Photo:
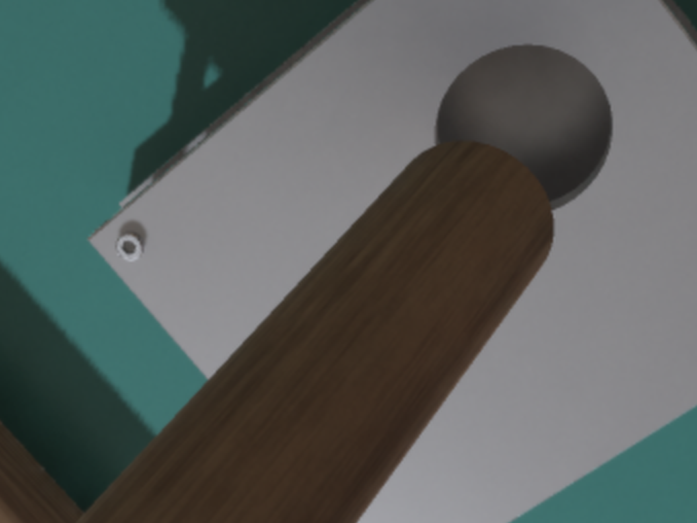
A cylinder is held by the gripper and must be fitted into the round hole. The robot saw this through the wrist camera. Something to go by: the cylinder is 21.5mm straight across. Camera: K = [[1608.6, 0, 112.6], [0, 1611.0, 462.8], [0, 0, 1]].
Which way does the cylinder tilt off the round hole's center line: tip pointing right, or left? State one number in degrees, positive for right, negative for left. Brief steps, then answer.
Tip at [471, 218]
50 mm back along its center line: [304, 423]
If it were straight, that would be at [445, 356]
The difference has a component of 137.9 px left
At about 9.66 px/mm, that's 137.9 / 9.66 = 14.3 mm
Its back end leans asin(14.3 / 50) = 17° that way, so its tip points right
Answer: 17
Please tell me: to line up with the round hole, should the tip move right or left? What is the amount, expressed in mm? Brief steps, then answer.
Tip at [471, 218], round hole at [522, 132]
Gap along the axis ≈ 47.3 mm
Pushed straight in, it lands at [488, 133]
Its miss has a component of 33.7 px left
Scale that way ≈ 6.66 px/mm
Offset = 33.7 / 6.66 = 5.1 mm
Answer: right, 5.1 mm
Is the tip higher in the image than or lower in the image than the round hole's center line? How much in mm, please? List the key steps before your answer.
Tip at [471, 218], round hole at [522, 132]
Gap along the axis ≈ 47.3 mm
Pushed straight in, it lands at [488, 133]
Its miss has a component of 3.0 px down in the image
Scale that way ≈ 6.49 px/mm
Offset = 3.0 / 6.49 = 0.5 mm
Answer: lower, 0.5 mm
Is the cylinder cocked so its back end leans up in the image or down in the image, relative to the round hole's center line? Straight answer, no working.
down
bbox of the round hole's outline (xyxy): [434, 44, 612, 216]
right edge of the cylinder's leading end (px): [553, 236]
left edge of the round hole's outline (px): [435, 127]
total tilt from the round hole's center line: 21°
